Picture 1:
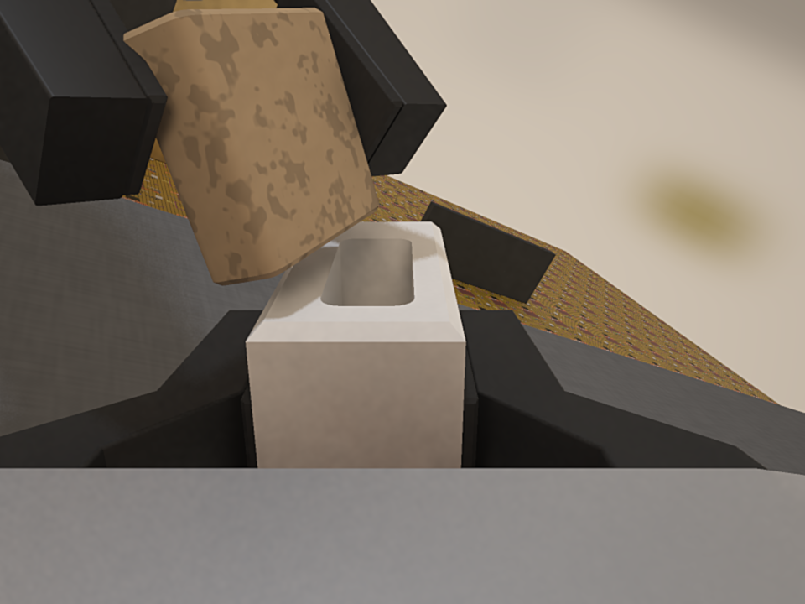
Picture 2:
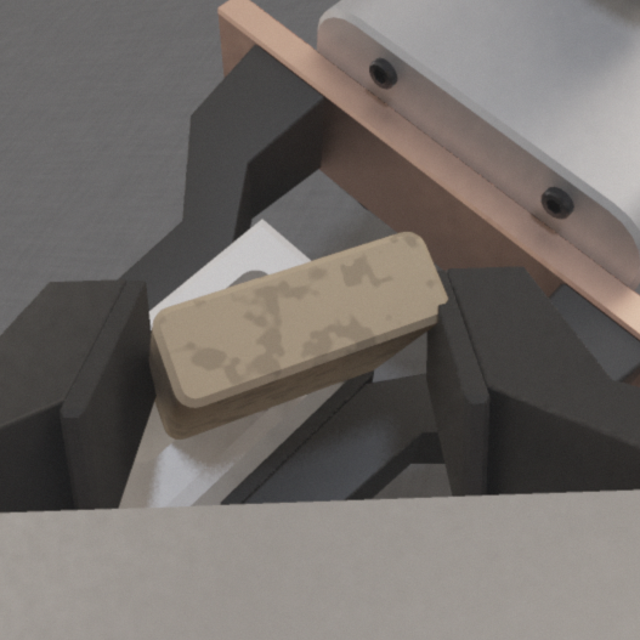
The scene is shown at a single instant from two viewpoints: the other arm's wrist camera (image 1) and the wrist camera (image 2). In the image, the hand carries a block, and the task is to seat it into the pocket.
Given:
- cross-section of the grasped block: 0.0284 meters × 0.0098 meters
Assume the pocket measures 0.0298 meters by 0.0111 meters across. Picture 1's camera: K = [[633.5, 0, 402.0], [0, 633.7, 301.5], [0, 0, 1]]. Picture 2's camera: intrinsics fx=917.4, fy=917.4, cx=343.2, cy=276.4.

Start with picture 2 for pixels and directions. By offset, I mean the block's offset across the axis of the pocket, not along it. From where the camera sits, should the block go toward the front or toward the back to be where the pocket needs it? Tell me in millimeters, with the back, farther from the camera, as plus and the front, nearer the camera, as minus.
+4.1 mm
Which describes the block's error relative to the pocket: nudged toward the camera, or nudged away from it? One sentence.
It's nudged toward the camera.
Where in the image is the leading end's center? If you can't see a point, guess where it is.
x=267, y=366
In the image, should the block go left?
Yes
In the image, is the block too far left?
No
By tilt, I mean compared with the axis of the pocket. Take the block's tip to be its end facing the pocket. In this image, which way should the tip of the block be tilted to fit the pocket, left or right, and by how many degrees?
Right, 8 degrees
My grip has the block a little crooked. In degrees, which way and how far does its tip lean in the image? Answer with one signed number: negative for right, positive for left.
8°
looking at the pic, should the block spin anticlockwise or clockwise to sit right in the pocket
anticlockwise
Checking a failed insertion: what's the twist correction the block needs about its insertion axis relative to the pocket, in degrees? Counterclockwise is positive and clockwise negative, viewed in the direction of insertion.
23°
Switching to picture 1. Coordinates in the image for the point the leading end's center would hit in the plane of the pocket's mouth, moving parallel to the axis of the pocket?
x=309, y=276
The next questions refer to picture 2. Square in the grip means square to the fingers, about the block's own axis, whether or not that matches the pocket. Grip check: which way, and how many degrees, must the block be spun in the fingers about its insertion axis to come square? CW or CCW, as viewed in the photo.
CW 20°
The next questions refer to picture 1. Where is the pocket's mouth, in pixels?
x=372, y=266
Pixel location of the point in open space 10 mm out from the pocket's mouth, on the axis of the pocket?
x=370, y=193
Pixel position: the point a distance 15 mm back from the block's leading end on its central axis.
x=267, y=126
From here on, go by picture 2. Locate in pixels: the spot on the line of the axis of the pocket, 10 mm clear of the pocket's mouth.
x=194, y=325
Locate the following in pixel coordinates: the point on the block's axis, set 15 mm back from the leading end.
x=287, y=340
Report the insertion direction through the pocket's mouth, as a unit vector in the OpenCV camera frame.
[-0.05, 0.49, 0.87]
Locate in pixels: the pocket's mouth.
x=202, y=360
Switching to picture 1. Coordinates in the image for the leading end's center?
x=307, y=243
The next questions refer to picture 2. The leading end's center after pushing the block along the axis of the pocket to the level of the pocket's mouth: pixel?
x=268, y=380
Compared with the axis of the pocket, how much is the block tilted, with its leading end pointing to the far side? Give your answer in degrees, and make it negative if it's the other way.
14
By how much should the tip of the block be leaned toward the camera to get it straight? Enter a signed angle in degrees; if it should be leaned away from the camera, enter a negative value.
14°
